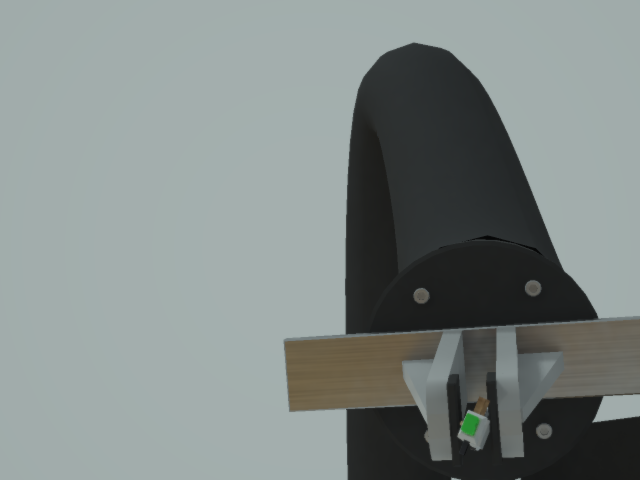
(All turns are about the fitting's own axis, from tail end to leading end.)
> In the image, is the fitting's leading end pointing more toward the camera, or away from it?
Toward

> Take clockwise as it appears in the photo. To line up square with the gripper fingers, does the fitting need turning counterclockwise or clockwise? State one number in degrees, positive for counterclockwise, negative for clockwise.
25.7

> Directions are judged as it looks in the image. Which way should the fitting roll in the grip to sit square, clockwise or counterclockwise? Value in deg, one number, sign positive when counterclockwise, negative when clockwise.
25.7
